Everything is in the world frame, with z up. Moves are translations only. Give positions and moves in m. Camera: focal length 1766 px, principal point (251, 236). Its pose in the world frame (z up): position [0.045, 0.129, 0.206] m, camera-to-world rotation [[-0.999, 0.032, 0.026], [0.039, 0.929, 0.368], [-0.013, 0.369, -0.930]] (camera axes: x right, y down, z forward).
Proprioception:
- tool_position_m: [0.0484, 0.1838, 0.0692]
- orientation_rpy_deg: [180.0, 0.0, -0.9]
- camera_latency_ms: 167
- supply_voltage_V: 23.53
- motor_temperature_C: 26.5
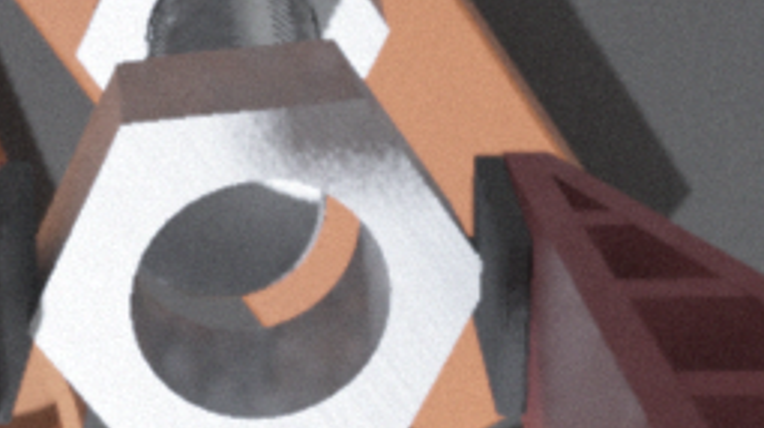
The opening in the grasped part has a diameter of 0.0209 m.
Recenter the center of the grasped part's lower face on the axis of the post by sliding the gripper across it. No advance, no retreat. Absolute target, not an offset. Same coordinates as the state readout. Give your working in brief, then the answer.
Now at [0.0484, 0.1838, 0.0692]
Move by [0.0021, -0.0004, 0.0000]
x: 0.0484 + 0.0021 = 0.0505
y: 0.1838 - 0.0004 = 0.1834
z: 0.0692 + 0.0000 = 0.0692
So: [0.0505, 0.1834, 0.0692]
